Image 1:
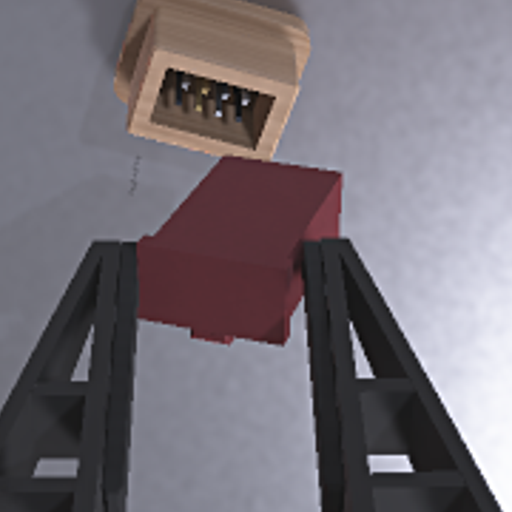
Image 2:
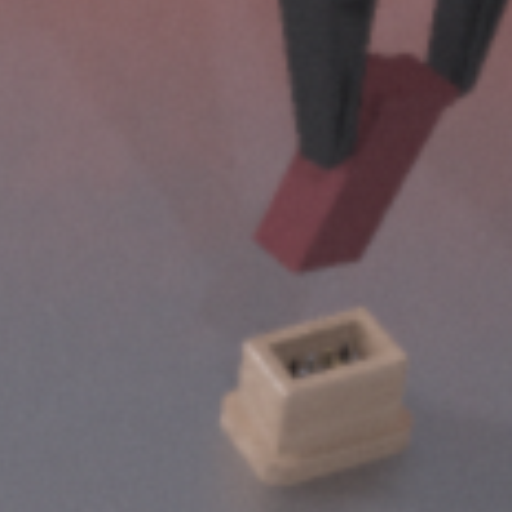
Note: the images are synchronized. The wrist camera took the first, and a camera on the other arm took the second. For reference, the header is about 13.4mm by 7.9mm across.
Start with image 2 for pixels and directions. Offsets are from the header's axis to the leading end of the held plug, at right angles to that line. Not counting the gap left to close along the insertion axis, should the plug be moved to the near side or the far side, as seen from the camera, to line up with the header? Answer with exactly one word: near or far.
far
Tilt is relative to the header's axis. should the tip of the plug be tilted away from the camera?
yes
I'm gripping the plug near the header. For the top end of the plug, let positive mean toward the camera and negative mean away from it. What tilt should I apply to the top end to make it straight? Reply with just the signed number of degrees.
10
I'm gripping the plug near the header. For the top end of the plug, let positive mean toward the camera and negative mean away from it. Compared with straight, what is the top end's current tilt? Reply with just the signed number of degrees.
-10
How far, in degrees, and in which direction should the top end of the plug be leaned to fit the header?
20° to the left
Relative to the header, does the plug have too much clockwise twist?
No.
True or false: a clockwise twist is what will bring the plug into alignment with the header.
True
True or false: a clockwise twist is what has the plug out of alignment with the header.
False
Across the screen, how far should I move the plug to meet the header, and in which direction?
4.1 mm to the right
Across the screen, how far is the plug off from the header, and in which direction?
4.1 mm to the left
